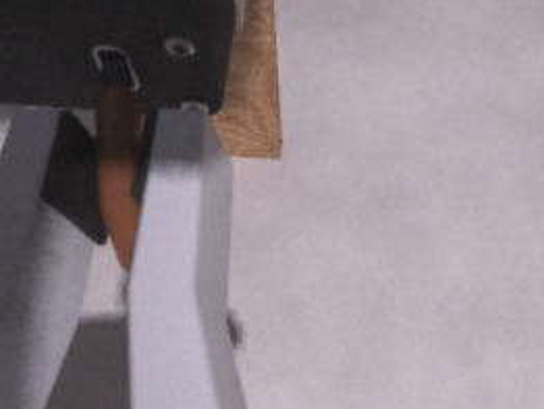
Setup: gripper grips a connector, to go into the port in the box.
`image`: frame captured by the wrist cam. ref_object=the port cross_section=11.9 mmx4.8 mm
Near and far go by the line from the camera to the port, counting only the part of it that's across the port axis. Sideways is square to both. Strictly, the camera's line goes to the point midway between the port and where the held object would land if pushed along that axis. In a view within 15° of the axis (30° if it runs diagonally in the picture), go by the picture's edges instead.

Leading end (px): x=116, y=80
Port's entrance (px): x=116, y=69
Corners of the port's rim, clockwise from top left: x=94, y=48, x=122, y=50, x=136, y=88, x=111, y=87
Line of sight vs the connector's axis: 45 degrees
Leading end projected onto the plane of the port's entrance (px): x=118, y=74
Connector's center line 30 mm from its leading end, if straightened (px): x=80, y=224
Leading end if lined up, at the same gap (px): x=115, y=75
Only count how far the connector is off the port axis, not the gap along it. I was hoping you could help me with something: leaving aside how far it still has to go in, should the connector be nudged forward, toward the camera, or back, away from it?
forward
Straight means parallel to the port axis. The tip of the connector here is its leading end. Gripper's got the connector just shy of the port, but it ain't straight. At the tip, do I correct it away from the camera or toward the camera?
Toward
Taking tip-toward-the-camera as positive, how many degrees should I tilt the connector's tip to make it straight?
13 degrees
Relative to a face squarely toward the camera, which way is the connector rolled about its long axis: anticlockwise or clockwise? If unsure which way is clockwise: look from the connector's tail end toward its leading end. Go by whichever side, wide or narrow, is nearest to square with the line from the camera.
Anticlockwise
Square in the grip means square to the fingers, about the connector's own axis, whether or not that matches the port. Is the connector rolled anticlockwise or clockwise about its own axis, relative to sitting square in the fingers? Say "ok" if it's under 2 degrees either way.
Clockwise
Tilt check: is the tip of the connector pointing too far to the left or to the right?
left
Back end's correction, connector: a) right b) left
b
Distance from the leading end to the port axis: 2 mm
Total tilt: 18 degrees
